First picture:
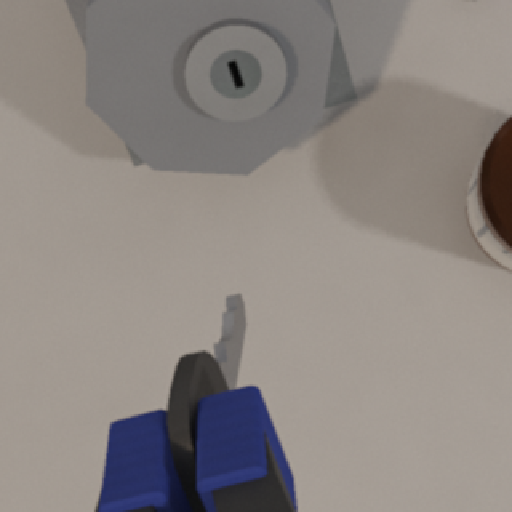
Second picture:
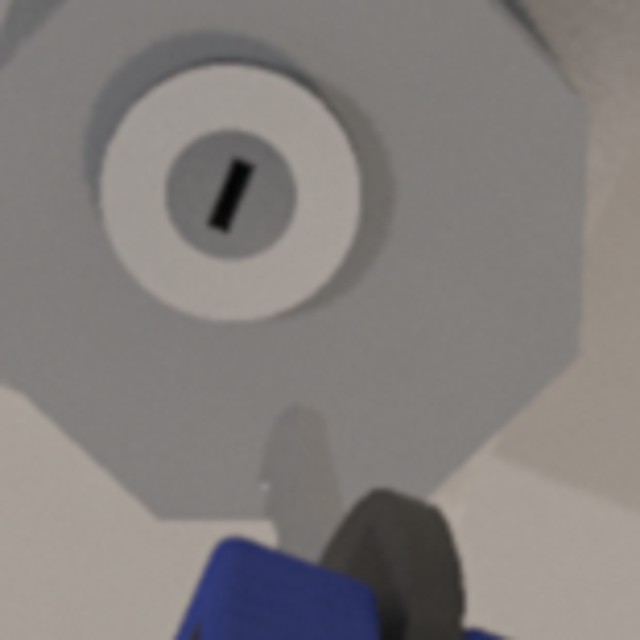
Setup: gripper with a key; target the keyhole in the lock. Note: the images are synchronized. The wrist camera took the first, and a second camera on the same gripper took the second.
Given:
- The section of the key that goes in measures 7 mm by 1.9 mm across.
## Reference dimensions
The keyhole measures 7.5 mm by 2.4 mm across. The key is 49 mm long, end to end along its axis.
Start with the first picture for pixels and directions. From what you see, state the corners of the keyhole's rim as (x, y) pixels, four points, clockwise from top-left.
x=226, y=62, x=235, y=59, x=244, y=86, x=235, y=89
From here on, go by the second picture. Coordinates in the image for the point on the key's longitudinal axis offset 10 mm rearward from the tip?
x=296, y=500
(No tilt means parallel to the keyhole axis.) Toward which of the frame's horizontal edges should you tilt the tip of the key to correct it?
Toward the bottom edge
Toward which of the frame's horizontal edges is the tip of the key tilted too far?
Toward the top edge
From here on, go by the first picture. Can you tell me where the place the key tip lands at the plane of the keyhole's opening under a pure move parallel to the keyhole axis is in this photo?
x=223, y=93
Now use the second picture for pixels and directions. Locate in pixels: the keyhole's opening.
x=230, y=195
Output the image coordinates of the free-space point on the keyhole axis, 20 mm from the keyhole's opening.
x=225, y=238
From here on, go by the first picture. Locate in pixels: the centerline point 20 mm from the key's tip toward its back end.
x=224, y=367
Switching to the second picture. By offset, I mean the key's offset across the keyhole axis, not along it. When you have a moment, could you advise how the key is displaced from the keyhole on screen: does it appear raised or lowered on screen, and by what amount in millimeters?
Raised, 1.8 mm
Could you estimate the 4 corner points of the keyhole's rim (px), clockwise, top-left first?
x=233, y=156, x=256, y=165, x=227, y=234, x=205, y=225
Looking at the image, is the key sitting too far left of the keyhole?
No
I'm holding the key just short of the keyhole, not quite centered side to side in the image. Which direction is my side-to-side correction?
Leftward.
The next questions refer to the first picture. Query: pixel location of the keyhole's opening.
x=235, y=74
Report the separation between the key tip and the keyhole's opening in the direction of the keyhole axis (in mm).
90.1
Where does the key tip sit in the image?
x=237, y=299
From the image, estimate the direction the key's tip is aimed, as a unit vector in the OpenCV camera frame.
[0.13, -0.48, 0.87]
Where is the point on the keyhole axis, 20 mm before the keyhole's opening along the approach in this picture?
x=239, y=107
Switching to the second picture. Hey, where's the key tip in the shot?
x=283, y=435
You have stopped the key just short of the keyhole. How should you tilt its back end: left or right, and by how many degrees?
Left, 4°
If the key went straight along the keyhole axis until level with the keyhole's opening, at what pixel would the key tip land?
x=288, y=176
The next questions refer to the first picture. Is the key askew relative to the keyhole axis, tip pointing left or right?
right
